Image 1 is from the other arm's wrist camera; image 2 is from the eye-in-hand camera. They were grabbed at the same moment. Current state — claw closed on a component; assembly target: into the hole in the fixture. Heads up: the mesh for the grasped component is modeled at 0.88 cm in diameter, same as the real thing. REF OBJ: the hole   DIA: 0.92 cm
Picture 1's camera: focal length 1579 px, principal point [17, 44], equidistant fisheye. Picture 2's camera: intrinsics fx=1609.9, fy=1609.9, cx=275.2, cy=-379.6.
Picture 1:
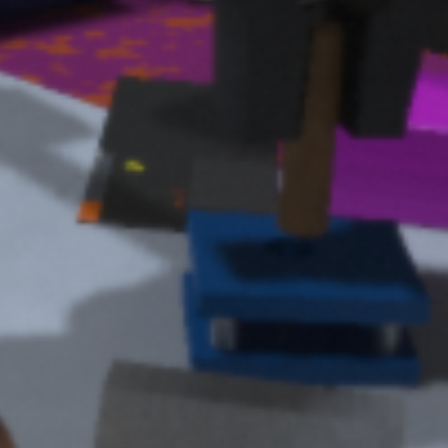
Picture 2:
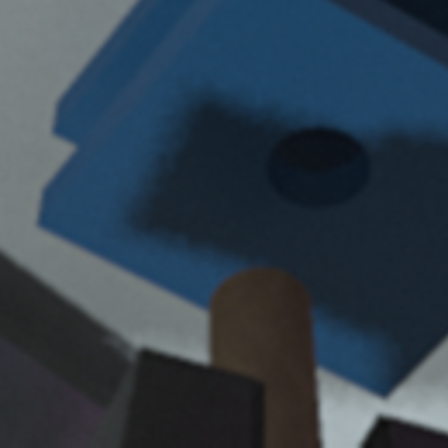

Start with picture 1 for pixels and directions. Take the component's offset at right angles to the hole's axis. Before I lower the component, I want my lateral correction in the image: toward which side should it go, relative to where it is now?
The left.
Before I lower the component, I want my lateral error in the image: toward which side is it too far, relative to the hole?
The right.
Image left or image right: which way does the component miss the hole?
Image right
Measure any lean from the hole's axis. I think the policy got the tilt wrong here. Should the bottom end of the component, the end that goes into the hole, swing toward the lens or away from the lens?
away
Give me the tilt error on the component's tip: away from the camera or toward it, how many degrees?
Toward the camera, 3.8°
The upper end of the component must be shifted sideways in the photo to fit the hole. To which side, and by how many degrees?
Right, 1.6°
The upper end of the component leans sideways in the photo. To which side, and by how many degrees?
Left, 1.6°
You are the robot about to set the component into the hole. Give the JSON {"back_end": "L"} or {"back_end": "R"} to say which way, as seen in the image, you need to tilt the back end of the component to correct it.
{"back_end": "R"}
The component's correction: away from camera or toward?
Away from the camera.
